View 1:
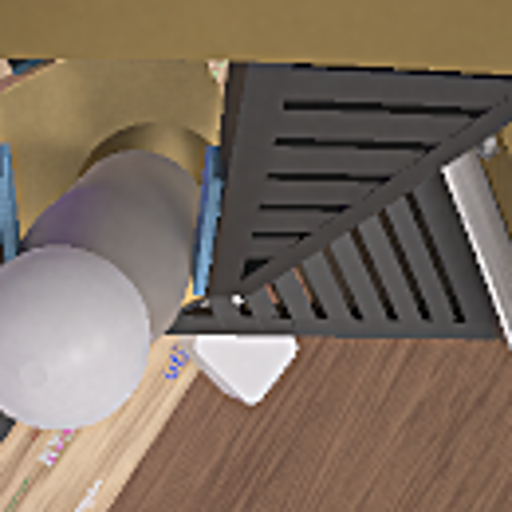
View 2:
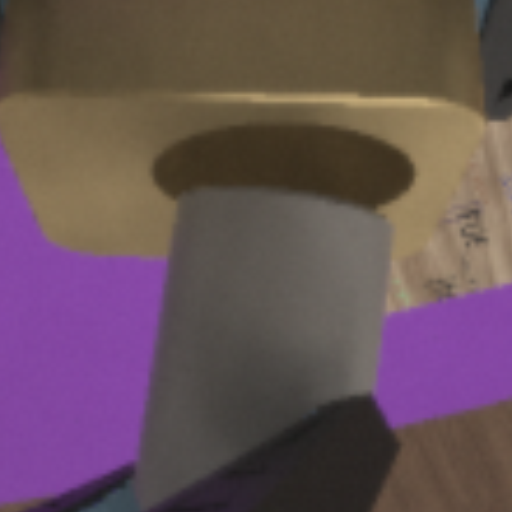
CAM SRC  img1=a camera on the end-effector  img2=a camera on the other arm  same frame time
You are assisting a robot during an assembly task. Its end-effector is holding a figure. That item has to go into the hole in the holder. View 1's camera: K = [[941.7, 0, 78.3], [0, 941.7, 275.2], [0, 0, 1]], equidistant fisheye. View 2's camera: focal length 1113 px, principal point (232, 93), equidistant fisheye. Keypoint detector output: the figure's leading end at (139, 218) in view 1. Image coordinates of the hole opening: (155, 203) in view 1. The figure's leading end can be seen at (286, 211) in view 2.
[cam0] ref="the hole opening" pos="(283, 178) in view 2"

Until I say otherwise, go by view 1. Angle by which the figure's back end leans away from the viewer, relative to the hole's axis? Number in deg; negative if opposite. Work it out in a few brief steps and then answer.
Leading end at (139, 218)
30 mm back along its center line: (83, 301)
If it were straight, that would be at (148, 311)
The difference has a component of 16.1 px toward the viewer
At about 9.97 px/mm, that's 16.1 / 9.97 = 1.6 mm
Its back end leans asin(1.6 / 30) = 3° that way, so its leading end points away from the viewer
Answer: -3
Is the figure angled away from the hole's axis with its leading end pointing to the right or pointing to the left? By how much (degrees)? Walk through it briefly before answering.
Leading end at (139, 218)
30 mm back along its center line: (83, 301)
If it were straight, that would be at (148, 311)
The difference has a component of 63.0 px to the left
At about 10.73 px/mm, that's 63.0 / 10.73 = 5.9 mm
Its back end leans asin(5.9 / 30) = 11° that way, so its leading end points to the right
Answer: 11° right
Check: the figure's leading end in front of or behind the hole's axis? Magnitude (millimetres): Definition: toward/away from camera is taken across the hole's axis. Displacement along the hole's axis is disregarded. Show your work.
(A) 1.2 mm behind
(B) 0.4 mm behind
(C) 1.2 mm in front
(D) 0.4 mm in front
View 1: leading end at (139, 218), hole at (155, 203)
View 2: leading end at (286, 211), hole at (283, 178)
Let g be the gap along the axis, d the offset away from view 1's camera, and s the offset to the right in view 1
s ≈ -2.2 mm
In view 1 it looks 1.6 mm out along the axis: 0.27 g + 0.96 d + 0.03 s = 1.6
In view 2 it looks 2.6 mm out along the axis: 0.93 g + 0.15 d - 0.35 s = 2.6
Solving: g = 1.8 mm, d = 1.2 mm
Answer: A
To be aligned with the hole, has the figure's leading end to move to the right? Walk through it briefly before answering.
Leading end at (139, 218), hole at (155, 203)
Gap along the axis ≈ 1.8 mm
Pushed straight in, it lands at (138, 214)
Its miss has a component of 17.9 px to the left
Scale that way ≈ 8.02 px/mm
Offset = 17.9 / 8.02 = 2.2 mm
Answer: yes
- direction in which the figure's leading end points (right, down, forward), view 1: [0.23, -0.31, 0.92]
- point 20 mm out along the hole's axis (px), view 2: (280, 435)
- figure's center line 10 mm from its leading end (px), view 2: (268, 336)
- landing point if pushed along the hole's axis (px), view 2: (286, 190)
